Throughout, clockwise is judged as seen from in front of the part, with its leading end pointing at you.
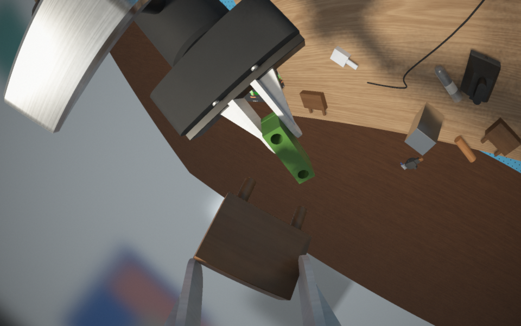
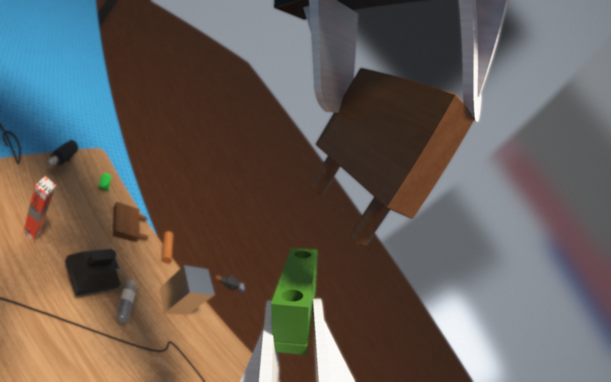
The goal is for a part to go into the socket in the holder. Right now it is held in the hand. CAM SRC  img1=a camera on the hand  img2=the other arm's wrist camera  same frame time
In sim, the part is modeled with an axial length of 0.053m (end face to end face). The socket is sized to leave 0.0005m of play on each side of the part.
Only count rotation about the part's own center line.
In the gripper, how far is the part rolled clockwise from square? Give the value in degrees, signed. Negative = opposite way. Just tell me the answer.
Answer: -22
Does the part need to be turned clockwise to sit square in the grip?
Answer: yes
